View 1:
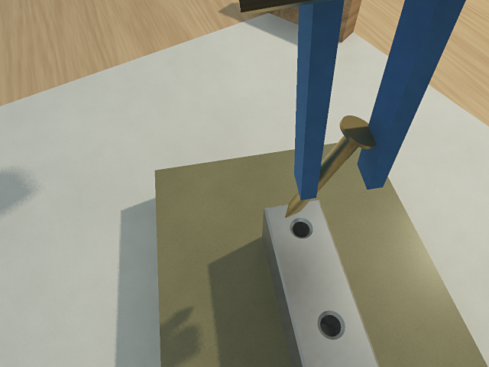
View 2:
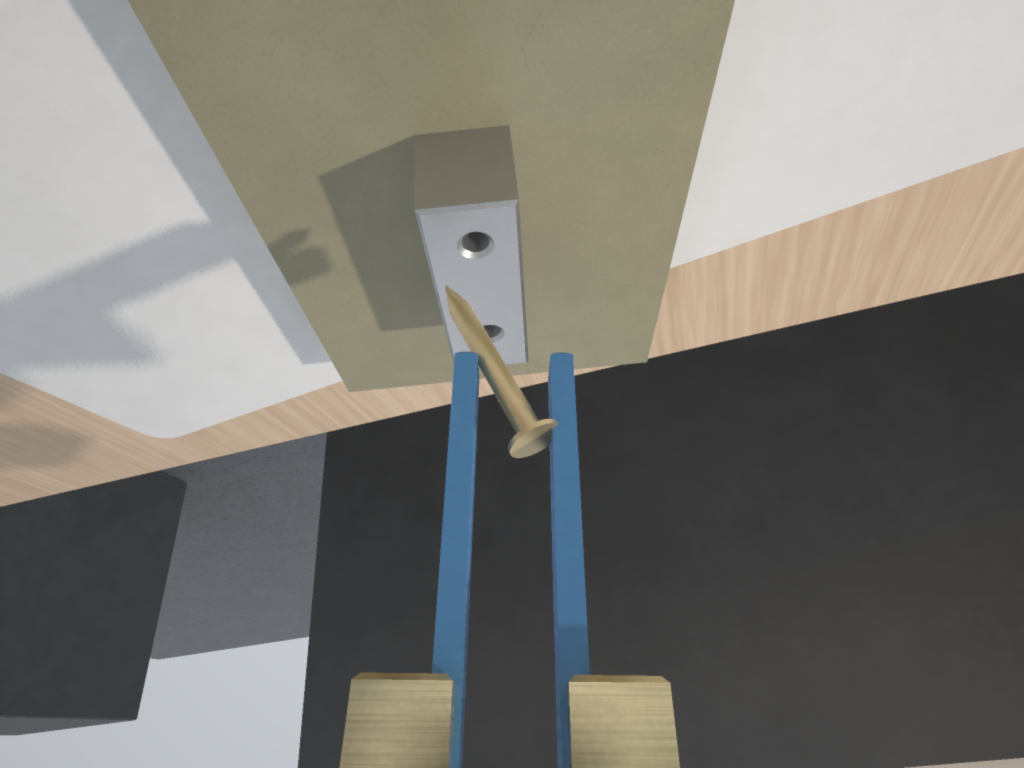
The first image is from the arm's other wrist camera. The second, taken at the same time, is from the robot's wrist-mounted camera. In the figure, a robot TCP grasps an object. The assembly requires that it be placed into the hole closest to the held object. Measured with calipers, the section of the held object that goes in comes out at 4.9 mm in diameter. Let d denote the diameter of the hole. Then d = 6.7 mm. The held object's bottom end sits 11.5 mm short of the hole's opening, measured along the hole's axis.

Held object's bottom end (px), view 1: (285, 217)
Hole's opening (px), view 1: (301, 228)
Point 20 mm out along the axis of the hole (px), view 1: (308, 200)
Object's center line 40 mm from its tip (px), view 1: (352, 139)
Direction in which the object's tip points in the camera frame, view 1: [-0.34, 0.58, 0.74]
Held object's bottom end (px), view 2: (446, 286)
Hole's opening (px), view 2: (475, 245)
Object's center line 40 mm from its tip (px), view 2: (527, 426)
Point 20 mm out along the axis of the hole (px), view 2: (480, 312)
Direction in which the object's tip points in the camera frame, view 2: [-0.44, -0.75, 0.49]
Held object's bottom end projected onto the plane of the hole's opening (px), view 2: (445, 249)
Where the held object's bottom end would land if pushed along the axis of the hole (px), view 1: (283, 231)

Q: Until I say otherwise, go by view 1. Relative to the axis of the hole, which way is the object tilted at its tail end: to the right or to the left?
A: Right

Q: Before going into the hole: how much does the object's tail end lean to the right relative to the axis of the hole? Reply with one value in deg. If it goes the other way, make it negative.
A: 19.2

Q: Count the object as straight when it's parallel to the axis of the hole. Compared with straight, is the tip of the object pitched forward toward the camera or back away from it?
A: The tip is pitched forward toward the camera.

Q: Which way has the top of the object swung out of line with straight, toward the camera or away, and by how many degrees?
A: Away from the camera, 9.9°

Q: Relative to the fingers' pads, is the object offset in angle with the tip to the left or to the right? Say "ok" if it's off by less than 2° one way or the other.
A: Left

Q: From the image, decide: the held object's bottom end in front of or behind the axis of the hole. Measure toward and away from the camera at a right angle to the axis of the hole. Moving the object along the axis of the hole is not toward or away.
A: In front

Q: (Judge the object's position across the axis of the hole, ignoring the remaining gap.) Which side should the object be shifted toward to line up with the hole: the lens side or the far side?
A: the far side

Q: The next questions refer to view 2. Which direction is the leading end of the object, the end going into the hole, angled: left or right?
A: left
